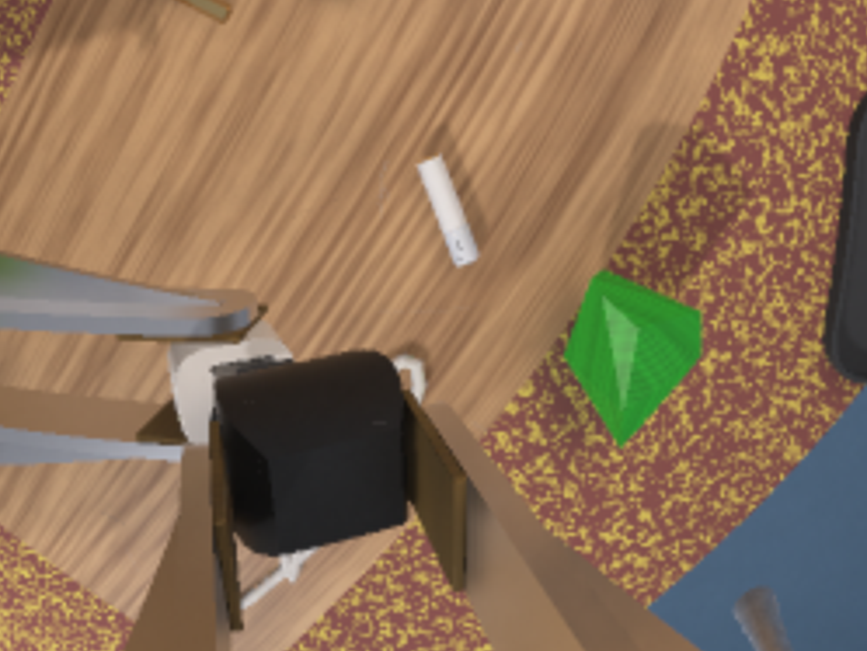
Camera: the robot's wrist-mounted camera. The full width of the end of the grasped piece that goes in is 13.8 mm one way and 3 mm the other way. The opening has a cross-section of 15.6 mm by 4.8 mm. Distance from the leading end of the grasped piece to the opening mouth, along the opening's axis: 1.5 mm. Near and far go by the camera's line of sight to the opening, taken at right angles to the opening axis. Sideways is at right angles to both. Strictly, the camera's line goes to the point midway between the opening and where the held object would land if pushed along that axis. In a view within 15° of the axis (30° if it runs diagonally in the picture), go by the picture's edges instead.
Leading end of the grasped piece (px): [264, 368]
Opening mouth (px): [244, 369]
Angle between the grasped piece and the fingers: 7°
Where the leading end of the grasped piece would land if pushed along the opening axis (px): [263, 366]
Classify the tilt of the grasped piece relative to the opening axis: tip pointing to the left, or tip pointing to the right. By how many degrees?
1° right
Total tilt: 1°
